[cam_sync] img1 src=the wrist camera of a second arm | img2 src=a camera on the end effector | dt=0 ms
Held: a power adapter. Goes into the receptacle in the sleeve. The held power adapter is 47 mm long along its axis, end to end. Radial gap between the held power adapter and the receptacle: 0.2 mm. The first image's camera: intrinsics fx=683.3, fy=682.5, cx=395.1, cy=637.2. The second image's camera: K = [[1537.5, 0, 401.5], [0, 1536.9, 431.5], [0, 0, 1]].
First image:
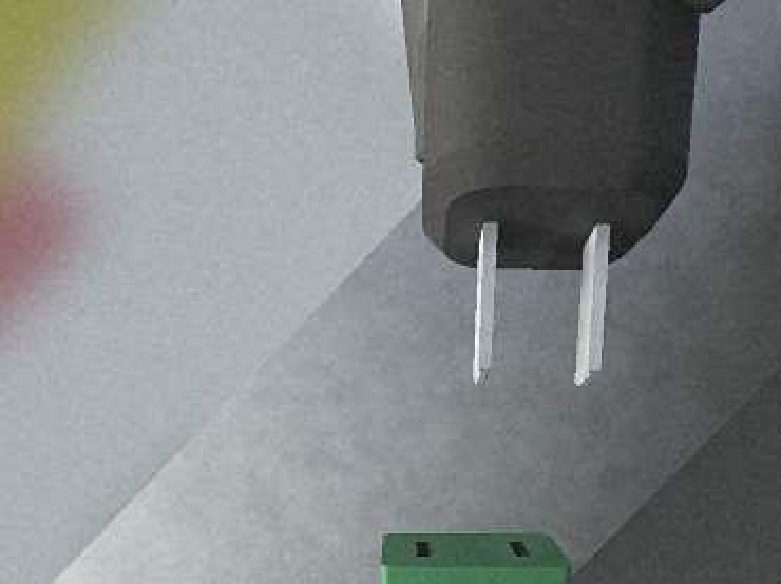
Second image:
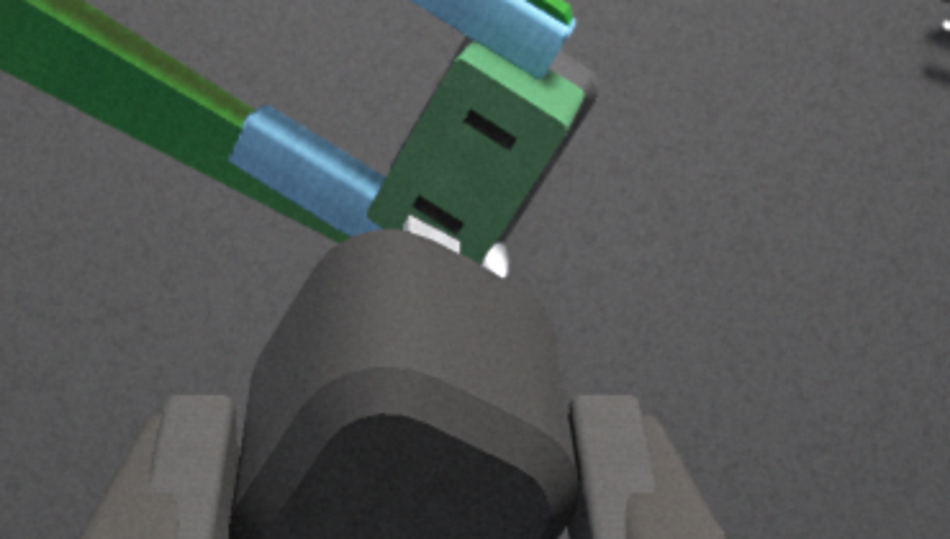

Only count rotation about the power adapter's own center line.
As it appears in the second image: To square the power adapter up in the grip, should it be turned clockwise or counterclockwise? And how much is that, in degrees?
30° counterclockwise
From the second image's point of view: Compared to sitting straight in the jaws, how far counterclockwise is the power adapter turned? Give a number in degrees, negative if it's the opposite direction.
-30
